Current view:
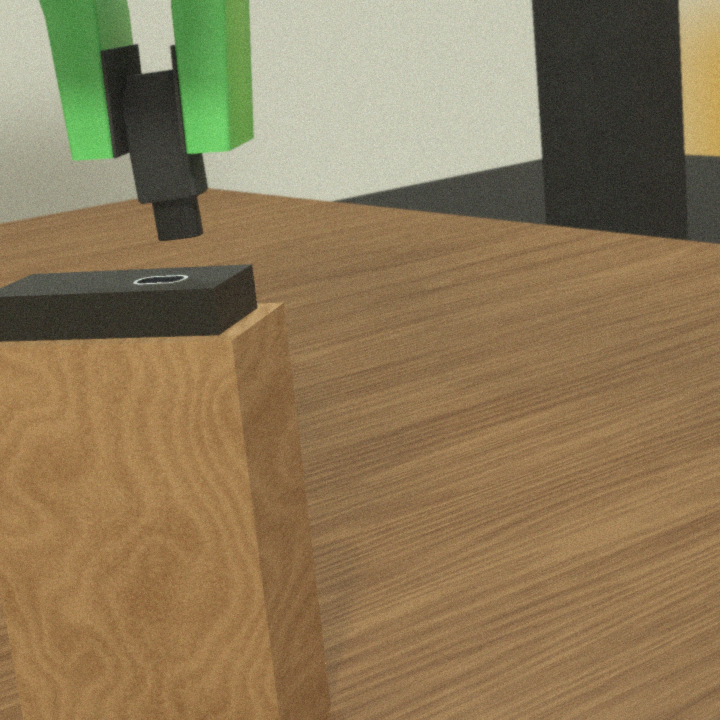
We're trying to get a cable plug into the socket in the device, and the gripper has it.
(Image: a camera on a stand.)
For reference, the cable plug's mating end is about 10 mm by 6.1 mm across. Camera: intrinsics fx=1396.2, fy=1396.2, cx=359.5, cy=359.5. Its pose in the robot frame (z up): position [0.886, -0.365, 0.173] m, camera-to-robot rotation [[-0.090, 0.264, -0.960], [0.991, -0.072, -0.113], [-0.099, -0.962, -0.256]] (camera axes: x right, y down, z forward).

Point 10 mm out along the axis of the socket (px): (154, 235)
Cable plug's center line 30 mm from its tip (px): (157, 101)
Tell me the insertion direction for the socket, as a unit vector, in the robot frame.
[0.00, 0.00, -1.00]
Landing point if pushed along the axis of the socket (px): (186, 275)
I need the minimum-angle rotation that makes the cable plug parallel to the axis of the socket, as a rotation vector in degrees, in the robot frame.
[-3, 1, 0]
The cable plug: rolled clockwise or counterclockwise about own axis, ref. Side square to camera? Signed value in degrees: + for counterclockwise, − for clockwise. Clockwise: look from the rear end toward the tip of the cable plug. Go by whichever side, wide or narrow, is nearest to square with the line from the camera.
-18
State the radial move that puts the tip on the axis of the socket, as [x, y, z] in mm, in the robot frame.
[2.9, -5.2, 0.0]
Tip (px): (181, 237)
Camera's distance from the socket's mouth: 31.4 cm
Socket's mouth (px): (160, 279)
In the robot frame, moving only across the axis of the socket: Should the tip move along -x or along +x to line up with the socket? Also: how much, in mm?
+x, 3 mm
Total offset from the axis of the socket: 6 mm
